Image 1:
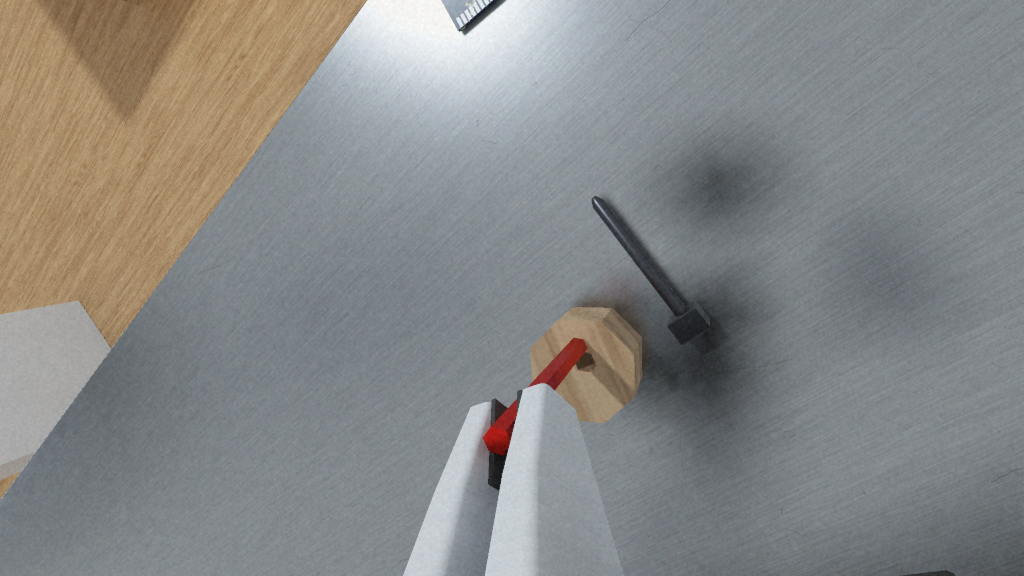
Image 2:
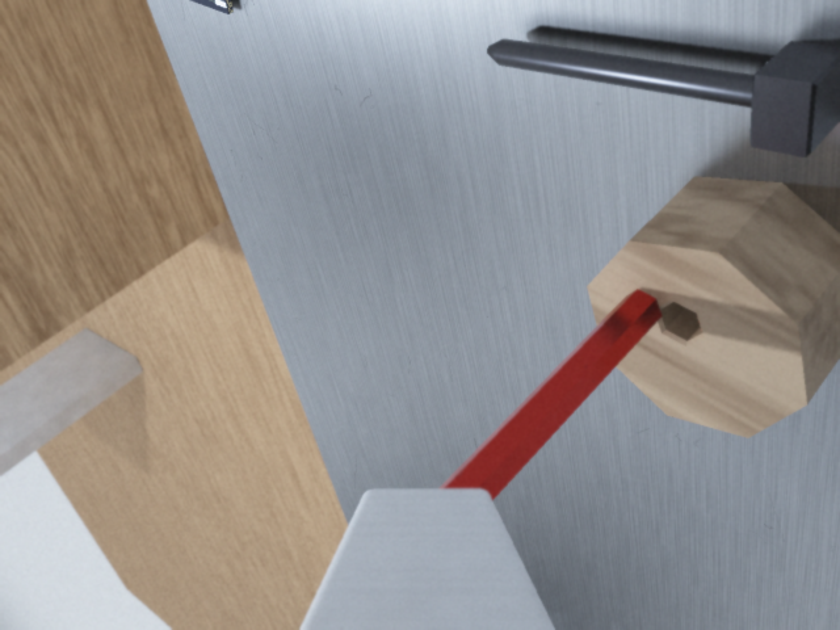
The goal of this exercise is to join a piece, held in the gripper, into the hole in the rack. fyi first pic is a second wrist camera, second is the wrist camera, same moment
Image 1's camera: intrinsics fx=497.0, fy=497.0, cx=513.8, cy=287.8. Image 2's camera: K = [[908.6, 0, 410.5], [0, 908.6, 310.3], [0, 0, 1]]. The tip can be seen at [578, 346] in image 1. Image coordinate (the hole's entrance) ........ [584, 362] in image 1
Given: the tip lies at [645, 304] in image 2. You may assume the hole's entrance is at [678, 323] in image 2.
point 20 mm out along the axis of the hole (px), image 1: [569, 384]
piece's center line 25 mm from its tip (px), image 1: [557, 370]
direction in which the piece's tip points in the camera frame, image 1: [0.36, -0.18, 0.92]
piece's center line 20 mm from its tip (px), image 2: [574, 379]
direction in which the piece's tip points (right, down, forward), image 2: [0.66, -0.56, 0.51]
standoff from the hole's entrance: 0 mm
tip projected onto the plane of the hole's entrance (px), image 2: [645, 304]
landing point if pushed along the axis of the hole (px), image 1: [578, 346]
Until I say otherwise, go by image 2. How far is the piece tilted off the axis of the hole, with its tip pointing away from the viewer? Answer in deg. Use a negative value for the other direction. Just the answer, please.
0
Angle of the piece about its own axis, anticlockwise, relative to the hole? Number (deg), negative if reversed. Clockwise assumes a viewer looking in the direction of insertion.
0
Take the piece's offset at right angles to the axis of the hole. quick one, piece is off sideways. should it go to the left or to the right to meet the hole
to the right
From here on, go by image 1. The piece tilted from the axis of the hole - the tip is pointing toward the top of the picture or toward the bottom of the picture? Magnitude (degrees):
0°
